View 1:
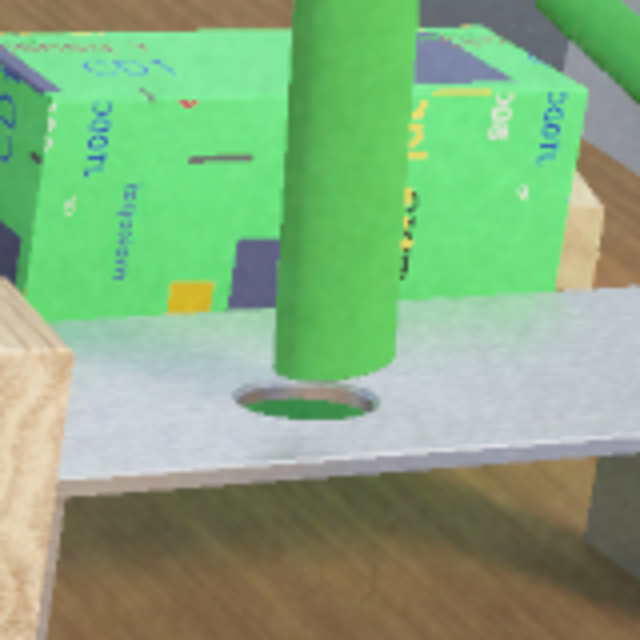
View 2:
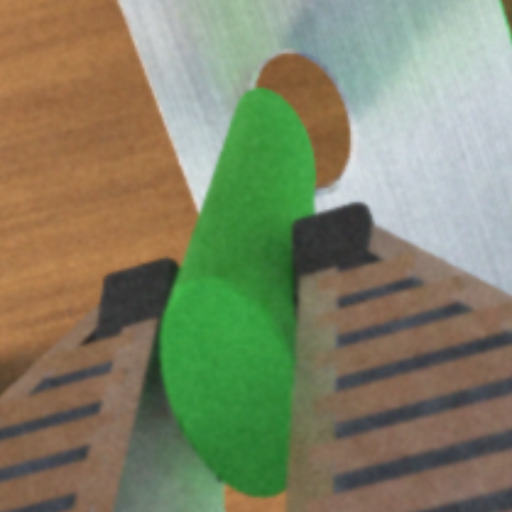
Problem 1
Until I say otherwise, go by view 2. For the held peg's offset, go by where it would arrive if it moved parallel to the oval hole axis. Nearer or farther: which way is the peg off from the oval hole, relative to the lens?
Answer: Farther

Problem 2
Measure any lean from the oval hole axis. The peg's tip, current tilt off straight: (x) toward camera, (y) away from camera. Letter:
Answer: y

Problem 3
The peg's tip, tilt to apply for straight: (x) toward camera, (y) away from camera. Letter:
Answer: x

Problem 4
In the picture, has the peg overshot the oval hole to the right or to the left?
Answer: It has overshot to the left.

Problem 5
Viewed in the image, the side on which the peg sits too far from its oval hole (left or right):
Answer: Left

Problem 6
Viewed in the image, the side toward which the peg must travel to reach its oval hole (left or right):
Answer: Right

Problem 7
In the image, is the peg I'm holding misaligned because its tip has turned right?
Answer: Yes

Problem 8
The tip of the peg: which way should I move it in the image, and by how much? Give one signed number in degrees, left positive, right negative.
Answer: 3°
